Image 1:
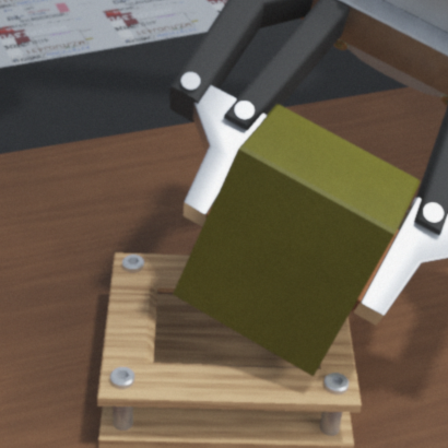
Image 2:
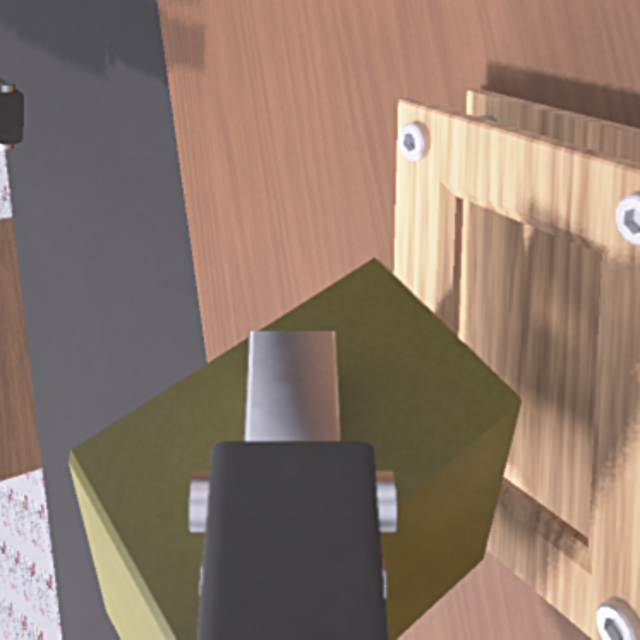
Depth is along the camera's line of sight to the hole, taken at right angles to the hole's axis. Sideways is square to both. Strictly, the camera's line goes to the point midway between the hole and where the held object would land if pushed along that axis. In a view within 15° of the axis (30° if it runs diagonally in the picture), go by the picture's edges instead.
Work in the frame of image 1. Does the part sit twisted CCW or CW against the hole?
It sits twisted 24° CW.

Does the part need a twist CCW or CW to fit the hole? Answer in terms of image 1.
It needs a 24° twist CCW.

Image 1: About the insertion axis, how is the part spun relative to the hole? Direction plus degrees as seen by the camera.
CW 24°

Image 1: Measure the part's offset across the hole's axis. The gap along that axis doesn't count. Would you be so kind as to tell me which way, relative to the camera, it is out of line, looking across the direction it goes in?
Toward the camera

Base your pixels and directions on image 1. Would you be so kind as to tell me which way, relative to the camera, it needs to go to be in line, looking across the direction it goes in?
Away from the camera

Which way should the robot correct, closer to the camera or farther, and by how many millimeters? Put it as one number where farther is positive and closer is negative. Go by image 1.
+4 mm

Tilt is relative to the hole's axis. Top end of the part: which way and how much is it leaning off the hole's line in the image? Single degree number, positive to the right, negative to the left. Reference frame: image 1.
17°

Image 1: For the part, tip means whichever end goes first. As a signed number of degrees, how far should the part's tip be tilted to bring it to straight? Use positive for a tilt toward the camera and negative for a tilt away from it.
-3°

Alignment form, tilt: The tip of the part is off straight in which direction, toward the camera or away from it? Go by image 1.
The tip is off straight by 3° toward the camera.

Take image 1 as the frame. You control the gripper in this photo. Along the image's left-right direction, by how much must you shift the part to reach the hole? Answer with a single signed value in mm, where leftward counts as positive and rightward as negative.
+7 mm

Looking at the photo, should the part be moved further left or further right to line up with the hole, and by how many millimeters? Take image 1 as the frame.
Further left, 7 mm
